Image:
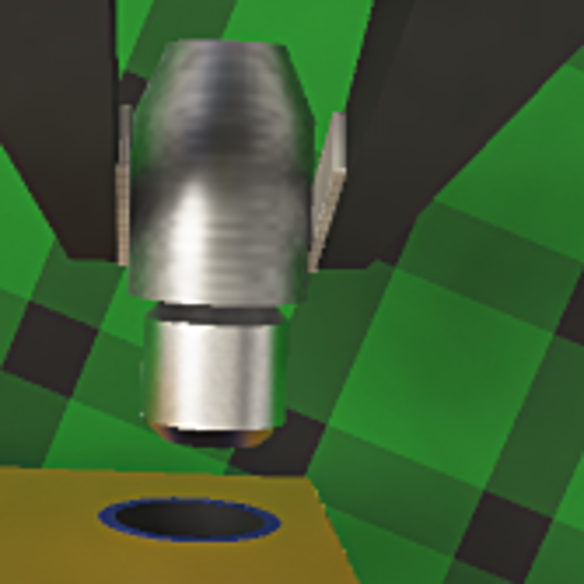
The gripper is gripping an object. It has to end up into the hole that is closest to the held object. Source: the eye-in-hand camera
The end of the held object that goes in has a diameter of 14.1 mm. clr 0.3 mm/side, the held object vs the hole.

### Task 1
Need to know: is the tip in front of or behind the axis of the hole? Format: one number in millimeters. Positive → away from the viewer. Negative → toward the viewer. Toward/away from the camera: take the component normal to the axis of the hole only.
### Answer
0.7
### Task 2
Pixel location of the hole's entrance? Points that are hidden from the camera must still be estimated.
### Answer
(189, 519)
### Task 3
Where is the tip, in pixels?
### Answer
(211, 438)
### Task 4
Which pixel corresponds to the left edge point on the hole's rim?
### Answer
(114, 515)
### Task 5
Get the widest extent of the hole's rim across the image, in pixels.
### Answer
149
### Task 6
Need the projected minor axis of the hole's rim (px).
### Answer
36
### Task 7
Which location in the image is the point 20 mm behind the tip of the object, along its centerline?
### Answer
(219, 234)
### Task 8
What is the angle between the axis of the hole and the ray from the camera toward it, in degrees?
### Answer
76
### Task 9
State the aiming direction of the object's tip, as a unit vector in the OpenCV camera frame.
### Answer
[-0.03, 1.00, 0.09]
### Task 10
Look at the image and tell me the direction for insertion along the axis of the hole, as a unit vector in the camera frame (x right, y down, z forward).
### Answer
[-0.03, 1.00, 0.09]
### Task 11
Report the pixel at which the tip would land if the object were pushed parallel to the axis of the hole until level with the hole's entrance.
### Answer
(208, 518)
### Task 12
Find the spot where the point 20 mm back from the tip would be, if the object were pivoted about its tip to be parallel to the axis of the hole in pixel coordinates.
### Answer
(219, 234)
